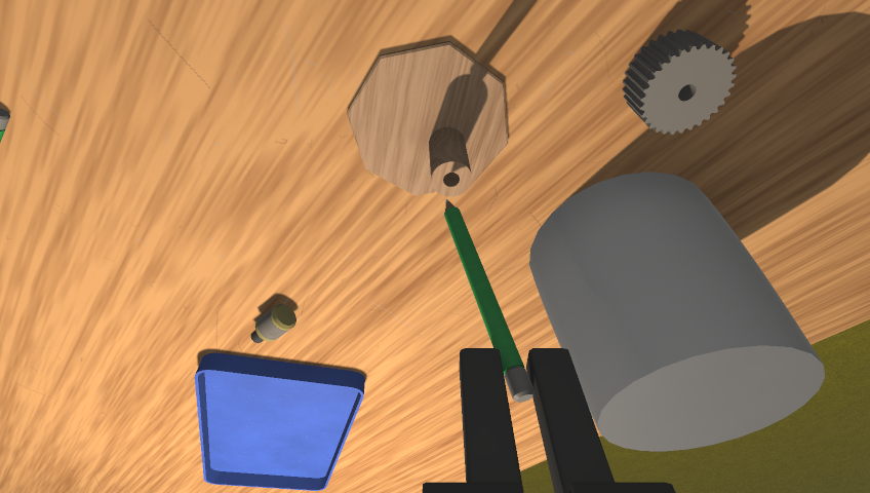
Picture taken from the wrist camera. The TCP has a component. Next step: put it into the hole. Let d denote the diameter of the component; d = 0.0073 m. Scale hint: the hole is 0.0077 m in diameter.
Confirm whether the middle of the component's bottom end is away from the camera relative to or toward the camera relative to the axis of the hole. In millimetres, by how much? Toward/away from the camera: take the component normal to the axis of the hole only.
Away, 3 mm

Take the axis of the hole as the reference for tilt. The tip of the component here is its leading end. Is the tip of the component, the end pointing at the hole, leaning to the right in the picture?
No

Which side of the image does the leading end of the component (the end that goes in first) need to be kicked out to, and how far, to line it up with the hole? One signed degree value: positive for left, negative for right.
-10°

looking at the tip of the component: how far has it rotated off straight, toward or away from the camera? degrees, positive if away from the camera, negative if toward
-7°

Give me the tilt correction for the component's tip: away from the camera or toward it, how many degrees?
Away from the camera, 7°

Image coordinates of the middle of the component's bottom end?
[446, 199]

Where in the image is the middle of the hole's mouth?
[451, 179]

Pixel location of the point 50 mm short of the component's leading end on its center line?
[480, 284]

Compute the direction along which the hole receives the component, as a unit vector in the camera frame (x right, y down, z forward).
[-0.04, -0.67, 0.74]

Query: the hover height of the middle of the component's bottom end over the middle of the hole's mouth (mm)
11 mm

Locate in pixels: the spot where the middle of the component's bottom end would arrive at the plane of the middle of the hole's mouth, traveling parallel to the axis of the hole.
[445, 186]
